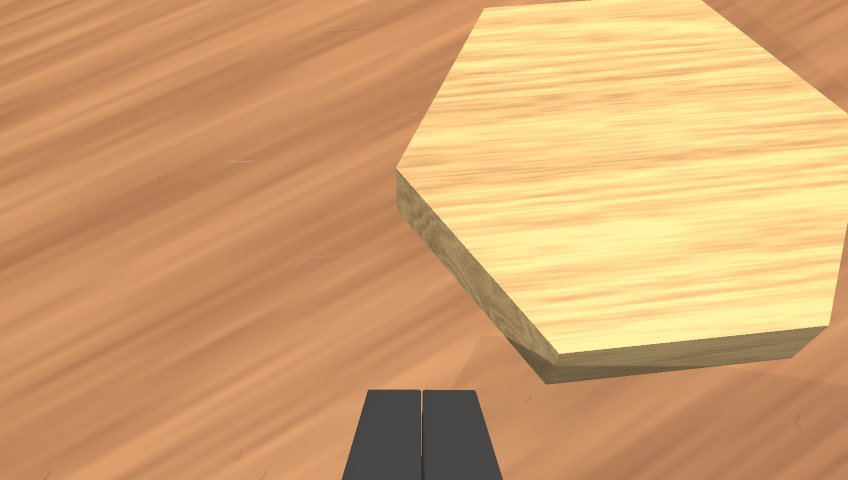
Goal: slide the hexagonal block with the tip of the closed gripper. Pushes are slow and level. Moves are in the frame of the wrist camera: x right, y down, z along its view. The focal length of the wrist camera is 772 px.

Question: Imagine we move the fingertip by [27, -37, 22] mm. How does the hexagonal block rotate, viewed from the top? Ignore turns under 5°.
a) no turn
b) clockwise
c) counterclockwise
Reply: a
